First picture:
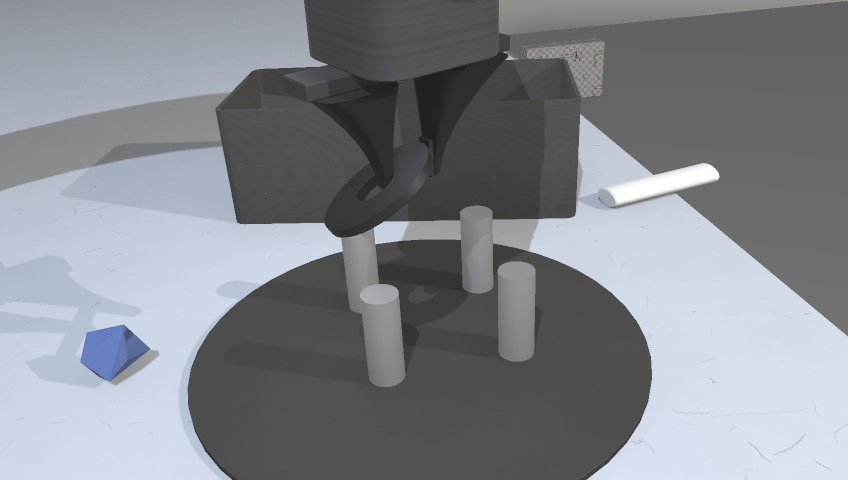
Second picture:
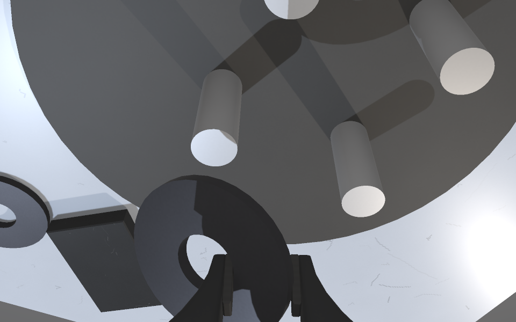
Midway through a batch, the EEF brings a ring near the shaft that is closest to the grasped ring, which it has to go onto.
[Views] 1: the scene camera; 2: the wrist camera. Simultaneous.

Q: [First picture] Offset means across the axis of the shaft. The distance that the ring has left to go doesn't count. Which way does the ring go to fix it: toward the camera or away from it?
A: Away from the camera, 1.0 mm.
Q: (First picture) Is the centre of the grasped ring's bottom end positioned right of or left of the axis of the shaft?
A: right
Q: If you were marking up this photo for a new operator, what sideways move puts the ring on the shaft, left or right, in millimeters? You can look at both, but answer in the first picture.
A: Left, 4.6 mm
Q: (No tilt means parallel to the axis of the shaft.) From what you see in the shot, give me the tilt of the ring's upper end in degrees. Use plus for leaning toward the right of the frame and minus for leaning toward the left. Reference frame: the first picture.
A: -32°
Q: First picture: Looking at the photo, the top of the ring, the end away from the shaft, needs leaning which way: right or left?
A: right
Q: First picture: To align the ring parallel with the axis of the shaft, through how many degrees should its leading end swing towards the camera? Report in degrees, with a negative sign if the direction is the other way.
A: 1
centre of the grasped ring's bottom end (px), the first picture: x=381, y=192
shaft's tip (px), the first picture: x=379, y=293
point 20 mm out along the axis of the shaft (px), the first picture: x=375, y=251
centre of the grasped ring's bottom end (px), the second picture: x=213, y=257
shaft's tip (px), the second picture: x=214, y=148
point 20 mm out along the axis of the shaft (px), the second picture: x=208, y=186
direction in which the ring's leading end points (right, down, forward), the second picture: [0.46, -0.31, 0.83]
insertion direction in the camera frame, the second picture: [0.01, -0.62, 0.78]
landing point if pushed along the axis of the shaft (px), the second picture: x=224, y=155
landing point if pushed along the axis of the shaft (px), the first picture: x=390, y=294
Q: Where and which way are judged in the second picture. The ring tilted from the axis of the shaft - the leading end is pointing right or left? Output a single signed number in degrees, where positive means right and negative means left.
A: 29
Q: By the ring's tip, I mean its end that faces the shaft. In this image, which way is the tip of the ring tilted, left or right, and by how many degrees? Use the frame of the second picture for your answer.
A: Right, 29 degrees
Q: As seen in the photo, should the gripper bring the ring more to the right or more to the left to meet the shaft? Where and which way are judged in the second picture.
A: It should bring it more to the left.
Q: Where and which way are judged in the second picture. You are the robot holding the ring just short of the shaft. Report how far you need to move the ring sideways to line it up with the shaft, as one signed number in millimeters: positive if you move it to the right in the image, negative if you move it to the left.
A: -3.8 mm
